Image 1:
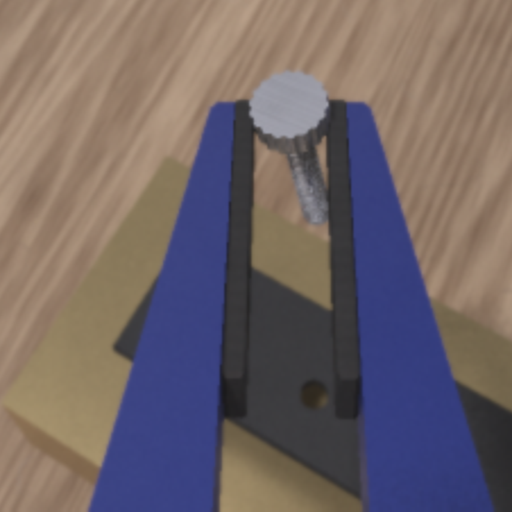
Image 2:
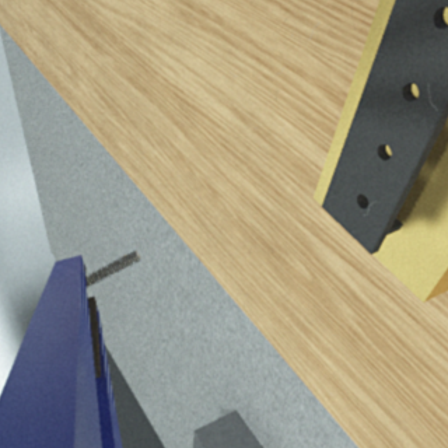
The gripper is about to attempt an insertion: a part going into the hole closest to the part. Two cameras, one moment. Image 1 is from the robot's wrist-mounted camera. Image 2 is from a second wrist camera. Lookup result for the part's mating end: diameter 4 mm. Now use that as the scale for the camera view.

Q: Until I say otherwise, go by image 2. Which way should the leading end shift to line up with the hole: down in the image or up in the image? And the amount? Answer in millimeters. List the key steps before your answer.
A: Leading end at [138, 255], hole at [384, 152]
Gap along the axis ≈ 88.7 mm
Pushed straight in, it lands at [383, 154]
Its miss has a component of 2.1 px down in the image
Scale that way ≈ 3.12 px/mm
Offset = 2.1 / 3.12 = 0.7 mm
=> up, 0.7 mm
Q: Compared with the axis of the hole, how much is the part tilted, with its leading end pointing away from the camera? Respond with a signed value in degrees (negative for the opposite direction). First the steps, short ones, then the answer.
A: If it were straight, the part would be seen about 73° from end-on
It's seen about 82° from end-on
Its rear end leans 82 - 73 = 9° away from the camera, so its leading end points towards the camera
=> -9
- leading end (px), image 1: [317, 213]
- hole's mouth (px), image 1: [314, 394]
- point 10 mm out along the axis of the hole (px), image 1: [314, 380]
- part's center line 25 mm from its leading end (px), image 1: [290, 111]
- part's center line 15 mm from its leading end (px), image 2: [92, 279]
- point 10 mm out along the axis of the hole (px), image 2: [358, 162]
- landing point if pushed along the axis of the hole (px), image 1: [309, 392]
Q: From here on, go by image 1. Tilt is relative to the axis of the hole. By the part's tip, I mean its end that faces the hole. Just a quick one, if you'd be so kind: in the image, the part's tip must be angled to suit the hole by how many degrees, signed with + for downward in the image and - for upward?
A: -6°
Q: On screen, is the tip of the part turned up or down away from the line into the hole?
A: down
